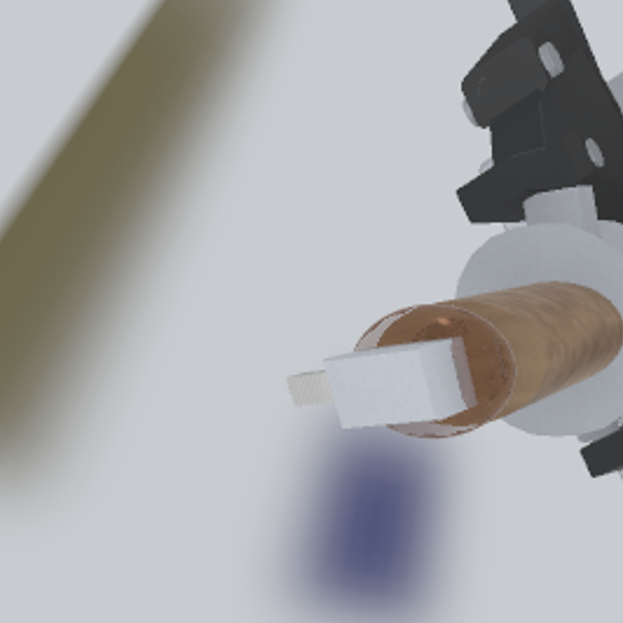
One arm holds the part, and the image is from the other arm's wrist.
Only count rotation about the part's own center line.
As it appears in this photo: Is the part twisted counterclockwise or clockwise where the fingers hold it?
Clockwise
